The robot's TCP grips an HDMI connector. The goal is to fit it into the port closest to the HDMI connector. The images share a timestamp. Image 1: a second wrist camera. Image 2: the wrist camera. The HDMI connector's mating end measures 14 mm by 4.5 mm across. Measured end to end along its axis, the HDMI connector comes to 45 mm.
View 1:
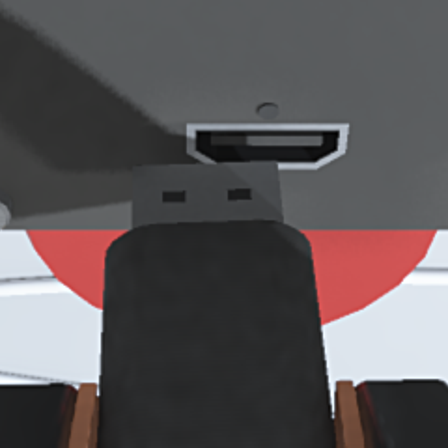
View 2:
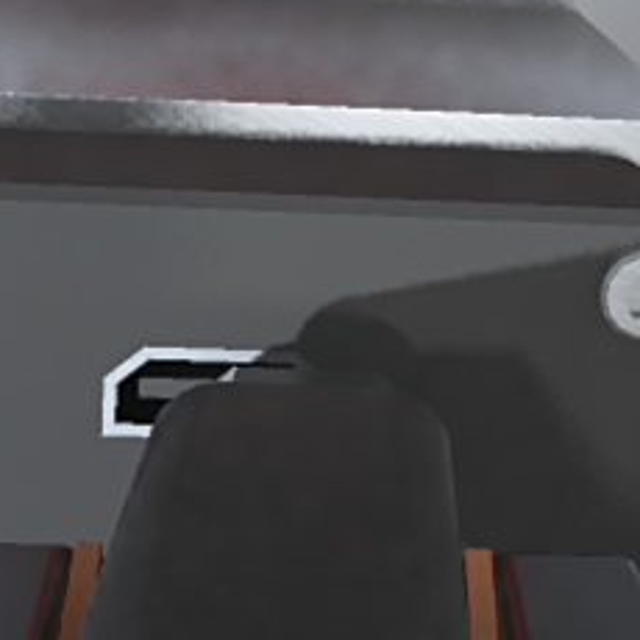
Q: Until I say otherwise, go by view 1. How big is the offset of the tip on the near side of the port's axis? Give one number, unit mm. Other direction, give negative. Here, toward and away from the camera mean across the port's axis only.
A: -1

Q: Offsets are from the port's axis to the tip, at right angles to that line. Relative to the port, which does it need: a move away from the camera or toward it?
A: toward

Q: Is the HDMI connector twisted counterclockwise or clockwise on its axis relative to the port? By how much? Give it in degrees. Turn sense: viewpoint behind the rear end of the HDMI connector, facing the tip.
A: Counterclockwise, 1°
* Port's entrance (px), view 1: [266, 146]
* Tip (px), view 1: [205, 176]
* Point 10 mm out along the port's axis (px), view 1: [270, 226]
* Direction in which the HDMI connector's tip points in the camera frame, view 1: [-0.06, -0.64, 0.76]
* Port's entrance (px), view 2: [218, 394]
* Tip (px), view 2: [306, 400]
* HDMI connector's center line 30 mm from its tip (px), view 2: [280, 614]
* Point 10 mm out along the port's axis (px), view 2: [209, 450]
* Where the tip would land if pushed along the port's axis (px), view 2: [306, 383]
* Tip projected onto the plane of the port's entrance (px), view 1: [205, 152]
